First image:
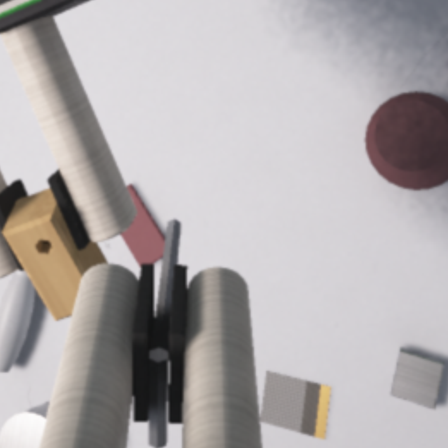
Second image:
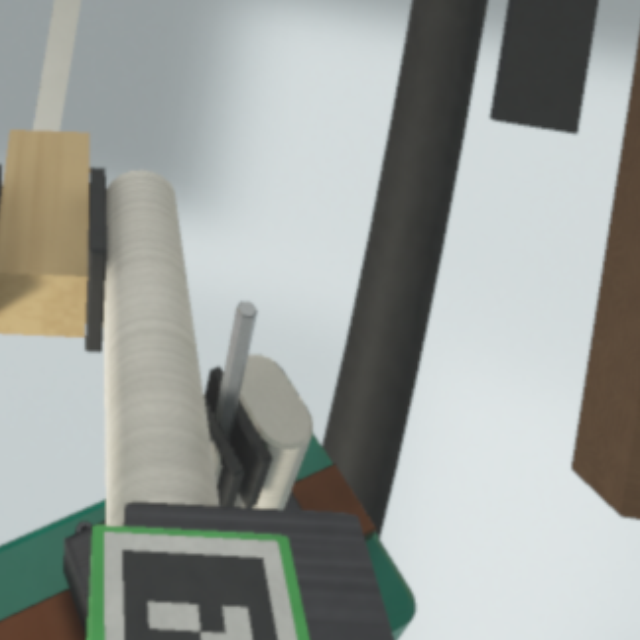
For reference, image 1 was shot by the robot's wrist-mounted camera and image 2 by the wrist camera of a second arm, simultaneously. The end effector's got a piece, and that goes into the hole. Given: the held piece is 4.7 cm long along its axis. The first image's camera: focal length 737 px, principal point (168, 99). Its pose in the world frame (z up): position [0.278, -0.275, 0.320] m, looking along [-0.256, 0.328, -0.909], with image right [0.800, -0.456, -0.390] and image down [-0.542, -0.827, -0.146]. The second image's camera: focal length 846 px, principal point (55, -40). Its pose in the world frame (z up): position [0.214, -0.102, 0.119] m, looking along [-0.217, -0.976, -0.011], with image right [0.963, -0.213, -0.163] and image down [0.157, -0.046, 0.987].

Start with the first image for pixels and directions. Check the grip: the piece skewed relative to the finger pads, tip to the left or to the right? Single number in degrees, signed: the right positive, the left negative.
1
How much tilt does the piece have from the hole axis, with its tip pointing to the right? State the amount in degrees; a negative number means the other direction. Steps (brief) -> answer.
Tip at (174, 225)
30 mm back along its center line: (165, 306)
If it were straight, that would be at (168, 312)
The difference has a component of 4.6 px to the left
At about 5.51 px/mm, that's 4.6 / 5.51 = 0.8 mm
Its back end leans asin(0.8 / 30) = 2° that way, so its tip points to the right
So: 2
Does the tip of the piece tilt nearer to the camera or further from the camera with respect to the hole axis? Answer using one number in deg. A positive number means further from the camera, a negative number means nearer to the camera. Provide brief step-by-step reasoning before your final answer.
If it were straight, the piece would be seen about 32° from end-on
It's seen about 29° from end-on
Its back end leans 32 - 29 = 3° nearer to the camera, so its tip points further from the camera
So: 3
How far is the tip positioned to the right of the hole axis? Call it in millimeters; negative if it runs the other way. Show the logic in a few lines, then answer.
Tip at (174, 225), hole at (44, 247)
Gap along the axis ≈ 5.1 mm
Pushed straight in, it lands at (175, 213)
Its miss has a component of 120.5 px to the right
Scale that way ≈ 4.37 px/mm
Offset = 120.5 / 4.37 = 27.6 mm
So: 27.6
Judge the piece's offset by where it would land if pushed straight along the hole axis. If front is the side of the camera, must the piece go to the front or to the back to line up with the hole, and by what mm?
To the back, 16.2 mm.
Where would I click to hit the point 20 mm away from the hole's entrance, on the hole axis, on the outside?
(24, 300)
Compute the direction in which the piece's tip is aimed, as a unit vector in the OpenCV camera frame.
[0.06, -0.33, 0.94]
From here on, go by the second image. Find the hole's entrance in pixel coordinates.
(50, 299)
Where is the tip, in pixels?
(247, 308)
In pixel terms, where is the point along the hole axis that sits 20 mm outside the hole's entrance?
(49, 369)
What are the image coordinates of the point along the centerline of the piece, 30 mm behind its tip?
(225, 412)
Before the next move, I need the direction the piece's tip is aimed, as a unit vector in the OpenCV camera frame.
[0.01, -0.85, -0.53]
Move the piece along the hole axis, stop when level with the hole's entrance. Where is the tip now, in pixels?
(251, 289)
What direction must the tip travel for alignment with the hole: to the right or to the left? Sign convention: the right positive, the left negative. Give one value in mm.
-30.9
